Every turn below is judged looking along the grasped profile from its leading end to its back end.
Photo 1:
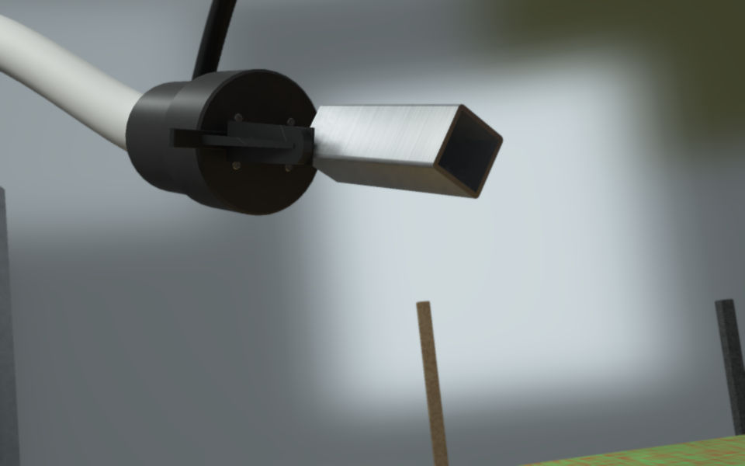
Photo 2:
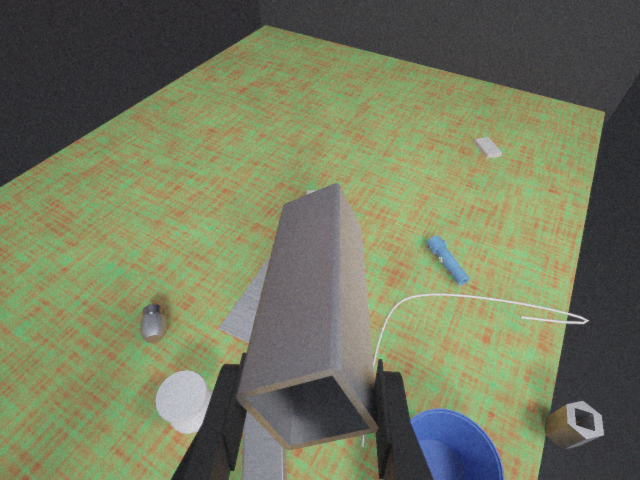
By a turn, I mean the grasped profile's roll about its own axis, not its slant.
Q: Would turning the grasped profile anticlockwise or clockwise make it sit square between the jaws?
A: Anticlockwise
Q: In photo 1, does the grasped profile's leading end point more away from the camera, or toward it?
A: Toward
